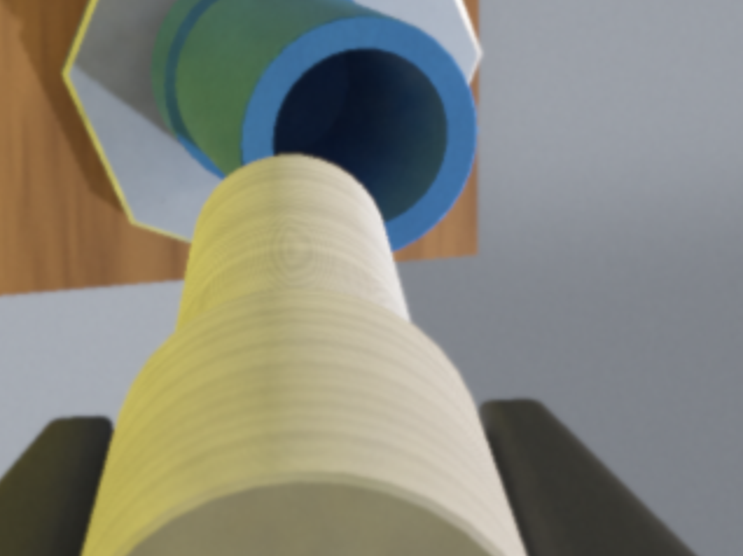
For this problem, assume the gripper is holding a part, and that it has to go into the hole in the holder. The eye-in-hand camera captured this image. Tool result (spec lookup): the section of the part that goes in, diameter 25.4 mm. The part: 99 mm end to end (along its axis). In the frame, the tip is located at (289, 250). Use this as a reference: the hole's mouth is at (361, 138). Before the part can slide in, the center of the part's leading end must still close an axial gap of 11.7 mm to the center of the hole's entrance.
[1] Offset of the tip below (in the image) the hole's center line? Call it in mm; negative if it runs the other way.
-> 11.7
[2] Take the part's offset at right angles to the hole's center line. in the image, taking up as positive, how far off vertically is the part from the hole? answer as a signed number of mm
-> -11.7 mm
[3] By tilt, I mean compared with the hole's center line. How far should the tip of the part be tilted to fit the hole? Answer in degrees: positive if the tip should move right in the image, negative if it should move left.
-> -14°
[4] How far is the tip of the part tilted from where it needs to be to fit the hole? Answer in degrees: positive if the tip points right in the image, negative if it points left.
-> +14°
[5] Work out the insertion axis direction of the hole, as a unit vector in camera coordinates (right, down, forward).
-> [-0.24, -0.12, 0.96]
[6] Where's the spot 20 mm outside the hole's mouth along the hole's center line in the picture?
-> (408, 170)
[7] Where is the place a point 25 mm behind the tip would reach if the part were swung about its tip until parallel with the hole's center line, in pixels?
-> (344, 311)
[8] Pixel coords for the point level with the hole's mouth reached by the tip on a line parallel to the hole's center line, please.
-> (268, 226)
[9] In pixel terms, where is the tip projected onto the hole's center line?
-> (387, 156)
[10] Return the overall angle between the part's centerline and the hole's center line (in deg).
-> 14 degrees
